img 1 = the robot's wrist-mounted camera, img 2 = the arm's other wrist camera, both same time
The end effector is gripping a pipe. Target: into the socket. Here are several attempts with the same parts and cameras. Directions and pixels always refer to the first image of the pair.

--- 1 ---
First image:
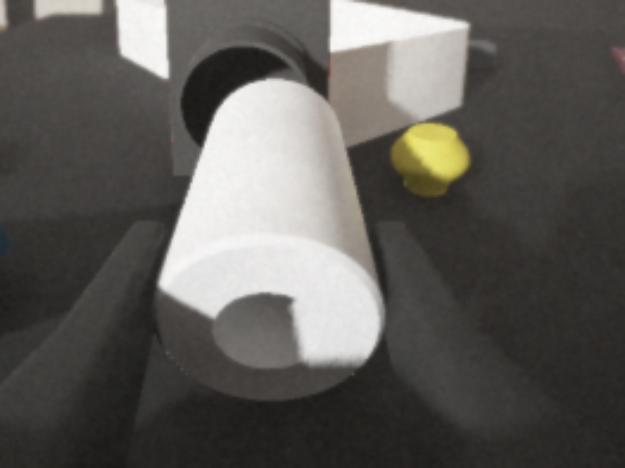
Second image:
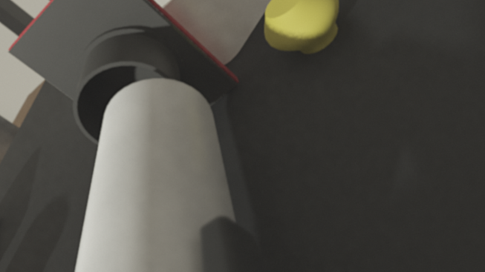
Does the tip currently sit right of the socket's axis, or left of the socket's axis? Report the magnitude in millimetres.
9.7 mm right
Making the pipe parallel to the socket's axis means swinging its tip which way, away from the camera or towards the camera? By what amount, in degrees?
0°
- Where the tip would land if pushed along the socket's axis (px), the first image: (275, 126)

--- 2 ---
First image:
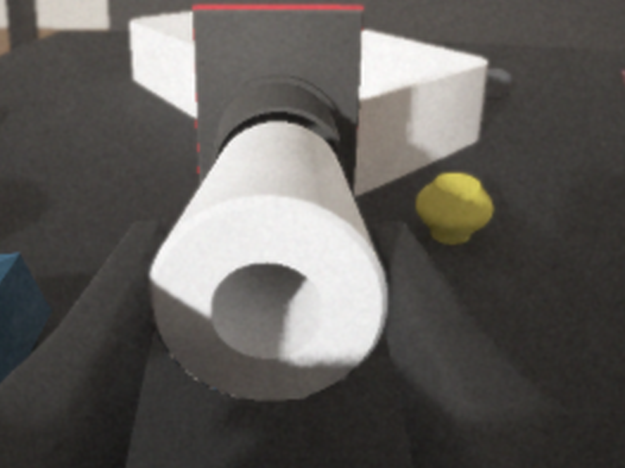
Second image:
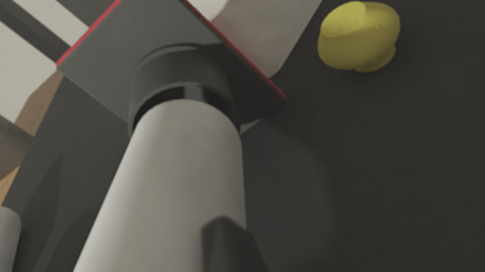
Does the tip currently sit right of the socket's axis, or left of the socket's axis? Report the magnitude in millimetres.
0.2 mm left
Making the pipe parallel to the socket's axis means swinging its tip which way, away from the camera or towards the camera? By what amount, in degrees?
13° towards
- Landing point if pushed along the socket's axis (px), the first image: (277, 170)

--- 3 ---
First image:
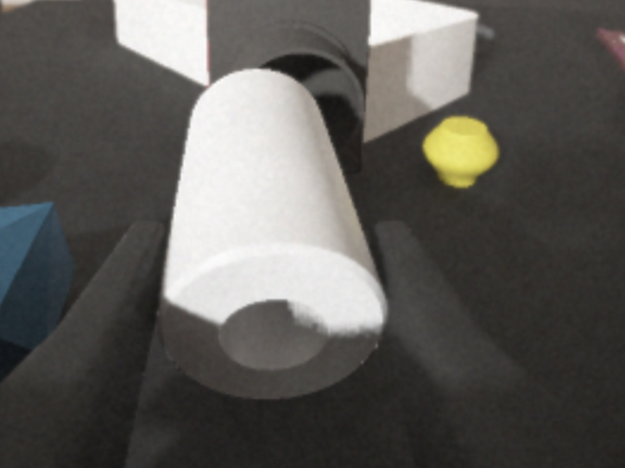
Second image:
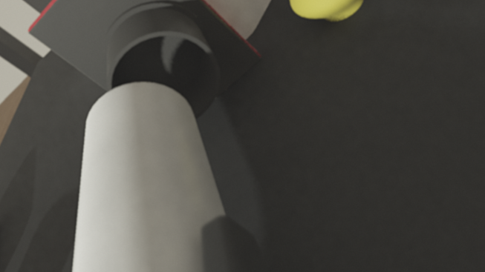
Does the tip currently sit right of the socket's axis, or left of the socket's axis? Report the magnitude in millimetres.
13.0 mm left
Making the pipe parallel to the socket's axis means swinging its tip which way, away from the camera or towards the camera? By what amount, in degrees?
0°
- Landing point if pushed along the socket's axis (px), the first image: (254, 113)

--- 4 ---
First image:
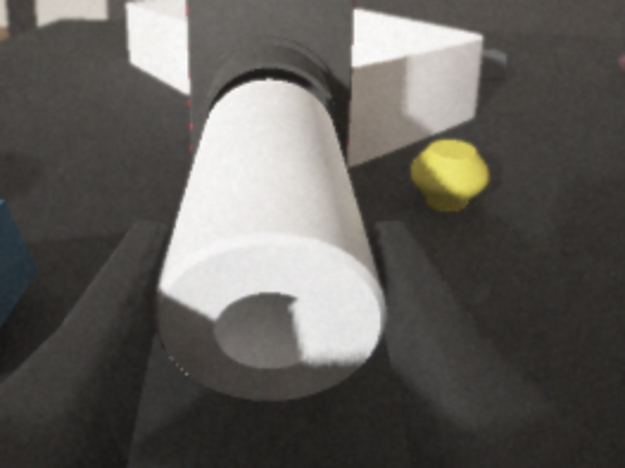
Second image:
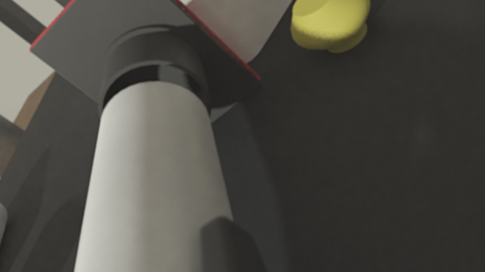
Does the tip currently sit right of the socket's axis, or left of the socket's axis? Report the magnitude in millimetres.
0.0 mm
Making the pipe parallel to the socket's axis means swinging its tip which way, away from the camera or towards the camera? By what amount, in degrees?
0°
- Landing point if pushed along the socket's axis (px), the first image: (269, 129)

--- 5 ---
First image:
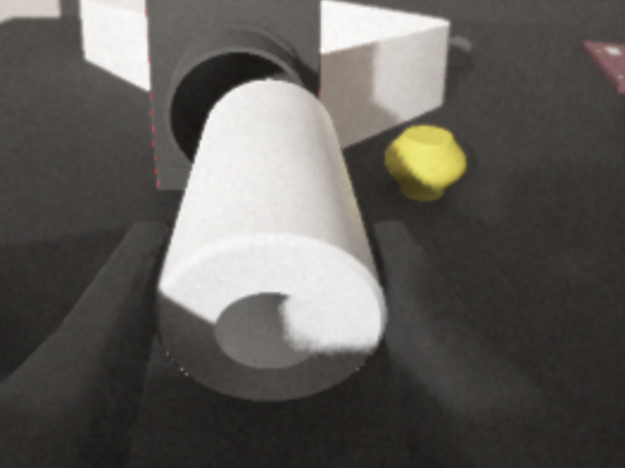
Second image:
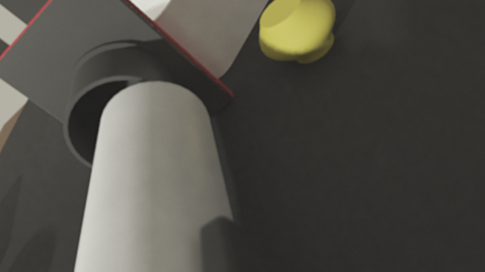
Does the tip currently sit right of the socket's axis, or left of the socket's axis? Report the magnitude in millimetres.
7.7 mm right
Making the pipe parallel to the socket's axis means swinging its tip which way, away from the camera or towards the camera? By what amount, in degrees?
1° towards
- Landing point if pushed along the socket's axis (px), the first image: (268, 139)

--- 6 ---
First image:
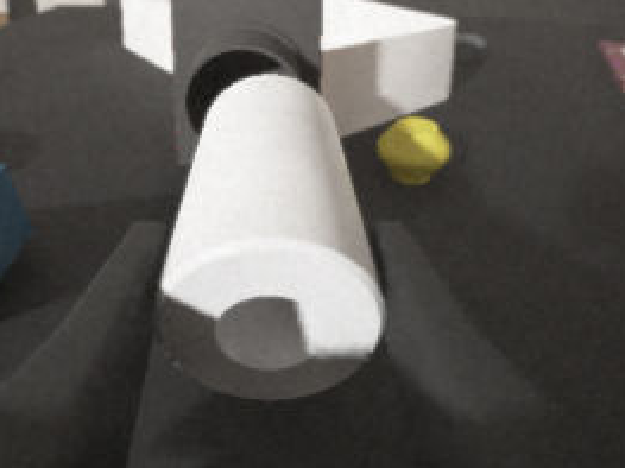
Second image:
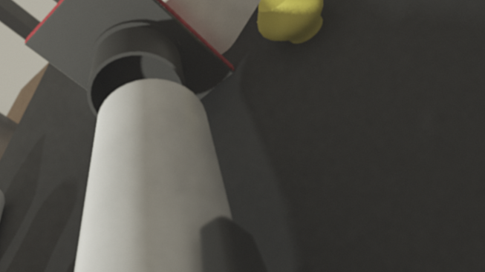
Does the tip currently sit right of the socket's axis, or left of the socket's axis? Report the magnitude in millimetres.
8.9 mm right
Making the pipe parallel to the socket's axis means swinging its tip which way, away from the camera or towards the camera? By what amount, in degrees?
0°
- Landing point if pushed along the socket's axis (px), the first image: (269, 101)
